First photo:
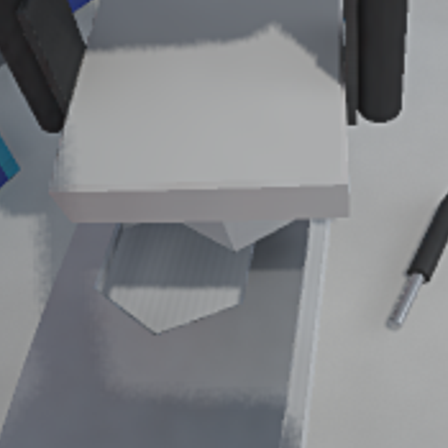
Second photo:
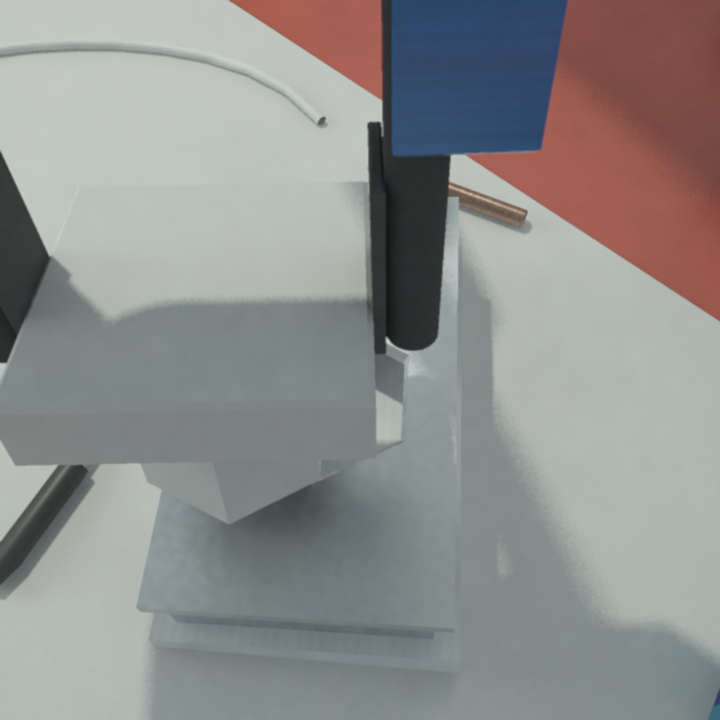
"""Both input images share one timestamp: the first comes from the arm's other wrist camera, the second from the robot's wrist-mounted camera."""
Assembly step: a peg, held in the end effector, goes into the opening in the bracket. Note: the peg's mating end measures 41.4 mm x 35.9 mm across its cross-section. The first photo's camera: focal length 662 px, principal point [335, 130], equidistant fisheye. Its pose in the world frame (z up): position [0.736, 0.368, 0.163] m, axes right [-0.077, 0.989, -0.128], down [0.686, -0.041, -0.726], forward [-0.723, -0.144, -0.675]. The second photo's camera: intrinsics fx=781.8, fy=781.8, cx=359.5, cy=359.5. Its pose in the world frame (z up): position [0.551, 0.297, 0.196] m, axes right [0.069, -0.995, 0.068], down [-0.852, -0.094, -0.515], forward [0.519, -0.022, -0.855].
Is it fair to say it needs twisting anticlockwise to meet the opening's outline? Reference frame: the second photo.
No
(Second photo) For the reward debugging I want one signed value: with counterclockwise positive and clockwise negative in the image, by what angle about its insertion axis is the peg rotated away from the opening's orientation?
5.2°
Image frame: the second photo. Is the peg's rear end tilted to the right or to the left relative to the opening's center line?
right
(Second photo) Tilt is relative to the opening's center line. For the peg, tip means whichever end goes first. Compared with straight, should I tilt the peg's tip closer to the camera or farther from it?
Farther from the camera.
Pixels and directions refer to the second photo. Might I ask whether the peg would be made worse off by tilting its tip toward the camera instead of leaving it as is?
Yes
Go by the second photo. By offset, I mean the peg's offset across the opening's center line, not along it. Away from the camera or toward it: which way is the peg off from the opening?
toward
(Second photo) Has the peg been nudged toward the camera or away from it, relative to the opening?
Toward it
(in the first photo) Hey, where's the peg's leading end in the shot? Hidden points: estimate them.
[240, 181]
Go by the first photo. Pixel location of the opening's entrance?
[175, 259]
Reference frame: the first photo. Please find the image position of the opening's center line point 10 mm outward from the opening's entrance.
[167, 235]
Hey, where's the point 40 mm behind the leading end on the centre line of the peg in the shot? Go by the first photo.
[210, 86]
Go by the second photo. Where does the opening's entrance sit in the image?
[322, 393]
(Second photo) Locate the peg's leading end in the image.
[239, 442]
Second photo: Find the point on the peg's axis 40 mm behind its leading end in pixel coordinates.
[210, 308]
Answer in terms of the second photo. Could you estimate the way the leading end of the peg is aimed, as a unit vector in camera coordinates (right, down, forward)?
[0.02, 0.68, 0.73]
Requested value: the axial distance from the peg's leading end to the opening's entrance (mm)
10.6 mm
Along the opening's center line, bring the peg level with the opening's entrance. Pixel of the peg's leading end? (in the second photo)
[247, 462]
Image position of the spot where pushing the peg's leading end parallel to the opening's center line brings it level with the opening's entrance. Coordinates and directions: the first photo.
[245, 207]
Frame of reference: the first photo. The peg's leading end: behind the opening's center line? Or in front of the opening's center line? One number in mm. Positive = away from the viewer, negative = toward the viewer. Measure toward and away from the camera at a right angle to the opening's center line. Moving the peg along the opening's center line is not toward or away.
11.4
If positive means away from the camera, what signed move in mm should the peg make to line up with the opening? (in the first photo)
-11.4 mm
